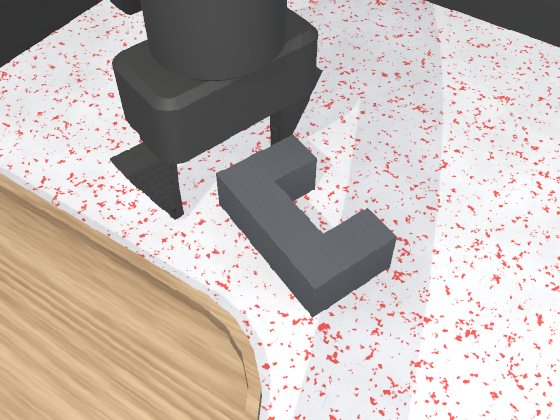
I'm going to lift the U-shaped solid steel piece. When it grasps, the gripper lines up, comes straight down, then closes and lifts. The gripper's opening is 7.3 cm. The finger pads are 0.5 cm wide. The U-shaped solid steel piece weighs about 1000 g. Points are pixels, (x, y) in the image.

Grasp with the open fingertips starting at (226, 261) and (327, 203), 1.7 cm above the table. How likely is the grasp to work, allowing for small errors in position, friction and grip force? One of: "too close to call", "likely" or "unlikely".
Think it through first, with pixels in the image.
Way in: clear.
The fingers overlap it by 1.3 cm from their tips.
Width at the pads: 2.5 cm
Once gripped, the pads press on it head-on.
Weight: about 1000 g
Center of mass: (295, 223), 1.2 cm horizontally from the middle of where it's gripped
The pads can hold that.
Answer: likely
